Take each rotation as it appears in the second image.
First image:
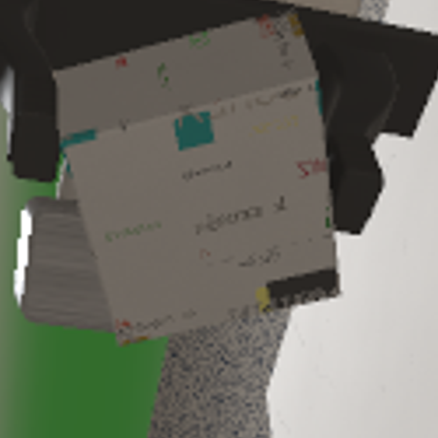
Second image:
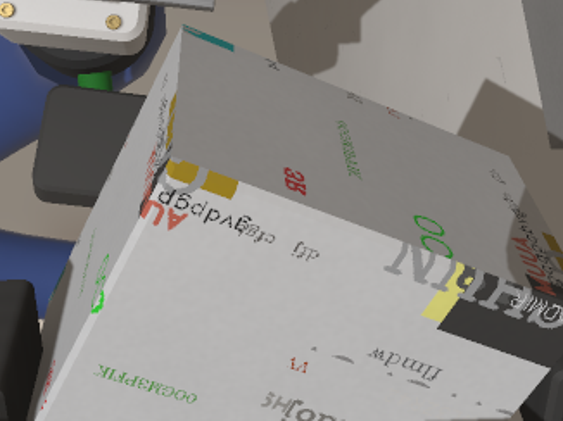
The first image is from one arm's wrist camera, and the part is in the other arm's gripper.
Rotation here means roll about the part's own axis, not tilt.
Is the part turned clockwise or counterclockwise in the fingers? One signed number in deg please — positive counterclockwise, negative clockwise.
-26
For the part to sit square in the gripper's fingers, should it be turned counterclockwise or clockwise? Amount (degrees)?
Counterclockwise, 26°
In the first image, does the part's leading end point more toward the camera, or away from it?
Toward
